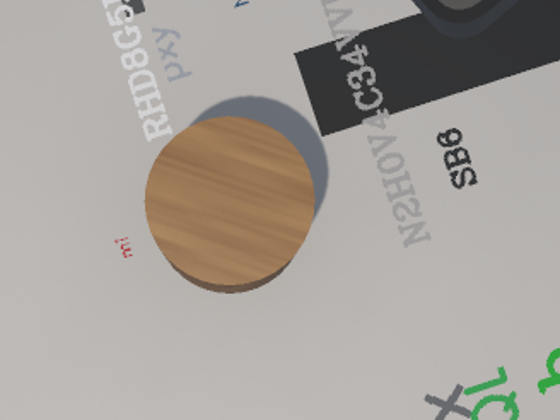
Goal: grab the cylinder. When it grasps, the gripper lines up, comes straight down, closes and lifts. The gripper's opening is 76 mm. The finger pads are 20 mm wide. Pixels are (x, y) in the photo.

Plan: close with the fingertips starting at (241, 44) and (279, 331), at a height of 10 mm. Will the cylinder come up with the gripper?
Yes
